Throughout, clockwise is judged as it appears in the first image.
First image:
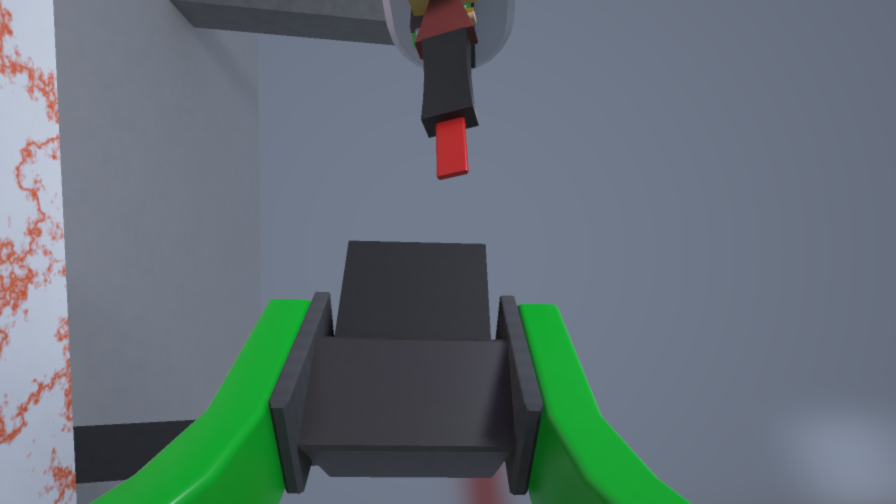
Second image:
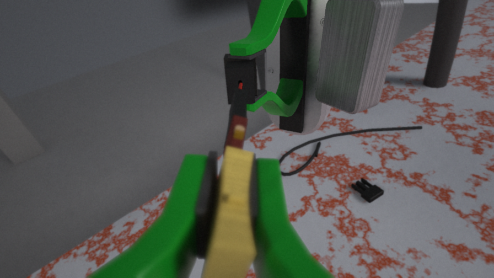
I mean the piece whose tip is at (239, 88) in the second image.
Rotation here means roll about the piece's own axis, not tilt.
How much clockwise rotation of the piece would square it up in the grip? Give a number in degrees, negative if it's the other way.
12
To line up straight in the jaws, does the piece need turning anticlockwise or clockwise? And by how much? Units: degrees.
12 degrees clockwise
